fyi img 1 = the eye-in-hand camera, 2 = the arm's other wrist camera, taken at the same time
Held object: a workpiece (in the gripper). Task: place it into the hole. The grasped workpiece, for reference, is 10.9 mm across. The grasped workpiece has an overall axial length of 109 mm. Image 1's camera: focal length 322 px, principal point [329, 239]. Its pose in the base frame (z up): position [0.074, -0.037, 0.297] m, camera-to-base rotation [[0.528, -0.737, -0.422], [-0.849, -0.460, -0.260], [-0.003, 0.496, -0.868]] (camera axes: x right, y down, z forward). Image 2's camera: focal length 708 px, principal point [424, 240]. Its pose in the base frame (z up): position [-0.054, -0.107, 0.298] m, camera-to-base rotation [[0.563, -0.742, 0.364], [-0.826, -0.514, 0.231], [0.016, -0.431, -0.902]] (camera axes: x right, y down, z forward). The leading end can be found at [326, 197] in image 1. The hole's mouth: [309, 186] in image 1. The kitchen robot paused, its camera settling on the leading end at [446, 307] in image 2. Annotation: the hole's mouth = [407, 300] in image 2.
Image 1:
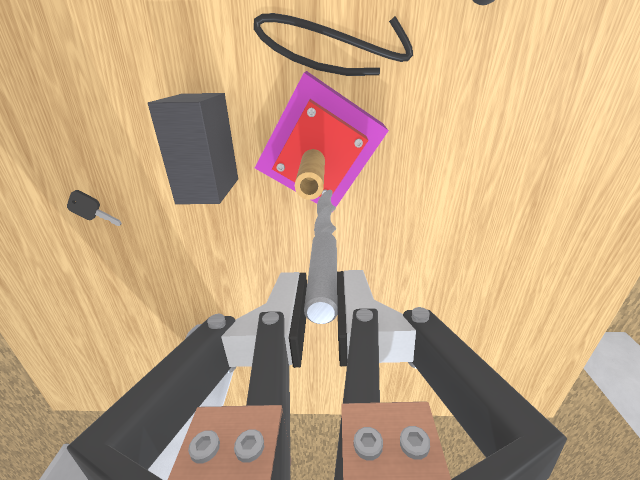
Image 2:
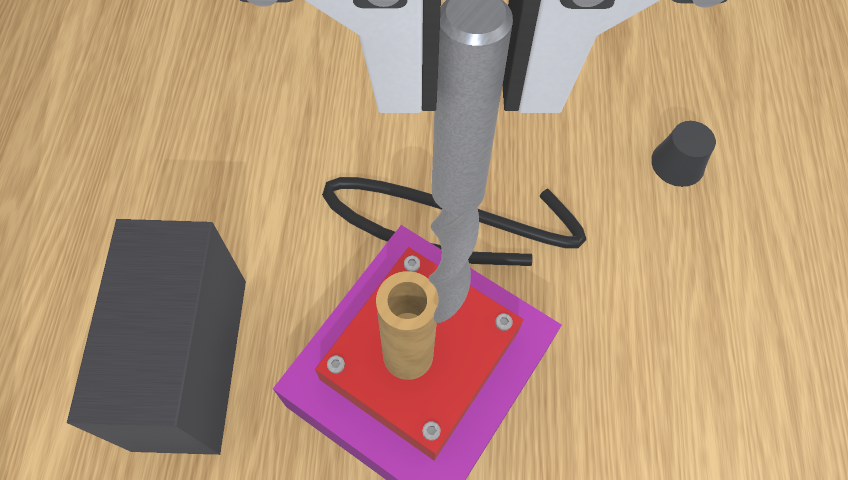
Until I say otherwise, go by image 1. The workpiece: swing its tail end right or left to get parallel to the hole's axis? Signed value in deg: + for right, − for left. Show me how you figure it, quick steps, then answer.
Leading end at [326, 197]
50 mm back along its center line: [325, 232]
If it were straight, that would be at [325, 236]
The difference has a component of 1.3 px left
At about 2.07 px/mm, that's 1.3 / 2.07 = 0.6 mm
Its tail end leans asin(0.6 / 50) = 1° that way, so its leading end points right
So: 1
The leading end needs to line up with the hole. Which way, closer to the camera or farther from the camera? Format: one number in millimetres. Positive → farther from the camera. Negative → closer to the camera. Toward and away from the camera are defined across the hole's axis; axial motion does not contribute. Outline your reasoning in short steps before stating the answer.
Image 1: leading end at [326, 197], hole at [309, 186]
Image 2: leading end at [446, 307], hole at [407, 300]
Let g be the gap along the axis, d the offset away from image 1's camera, and s the offset to the right in image 1
s ≈ 11.6 mm
In image 1 it looks 4.6 mm out along the axis: 0.35 g + 0.93 d - 0.07 s = 4.6
In image 2 it looks -2.2 mm out along the axis: 0.35 g - 0.92 d - 0.16 s = -2.2
Solving: g = 7.2 mm, d = 3.1 mm
So: -3.1
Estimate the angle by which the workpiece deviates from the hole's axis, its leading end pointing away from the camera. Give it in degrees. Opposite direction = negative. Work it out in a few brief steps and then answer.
If it were straight, the workpiece would be seen about 22° from end-on
It's seen about 20° from end-on
Its tail end leans 22 - 20 = 2° closer to the camera, so its leading end points farther from the camera
So: 2
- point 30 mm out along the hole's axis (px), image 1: [305, 205]
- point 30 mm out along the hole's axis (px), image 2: [406, 258]
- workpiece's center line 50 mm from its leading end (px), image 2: [455, 217]
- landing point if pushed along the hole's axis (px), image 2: [445, 315]
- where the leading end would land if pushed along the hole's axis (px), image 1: [326, 192]
